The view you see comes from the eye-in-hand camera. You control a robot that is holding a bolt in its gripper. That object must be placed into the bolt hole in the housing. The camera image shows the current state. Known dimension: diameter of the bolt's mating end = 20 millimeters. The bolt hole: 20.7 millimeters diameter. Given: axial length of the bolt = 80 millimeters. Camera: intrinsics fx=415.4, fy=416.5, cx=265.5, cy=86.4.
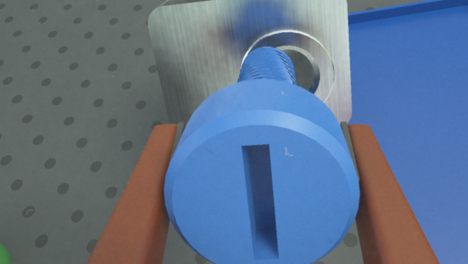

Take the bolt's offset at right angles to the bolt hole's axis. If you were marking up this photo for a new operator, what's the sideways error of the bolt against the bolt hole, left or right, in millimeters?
Left, 7.2 mm
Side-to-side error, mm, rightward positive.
-7.2 mm
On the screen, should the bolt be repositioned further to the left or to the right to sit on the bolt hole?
It should be repositioned further to the right.
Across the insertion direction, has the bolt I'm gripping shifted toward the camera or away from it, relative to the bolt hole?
It has shifted toward the camera.
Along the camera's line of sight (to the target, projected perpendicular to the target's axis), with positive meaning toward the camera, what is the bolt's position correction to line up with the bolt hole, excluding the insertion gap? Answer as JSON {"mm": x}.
{"mm": -3.7}
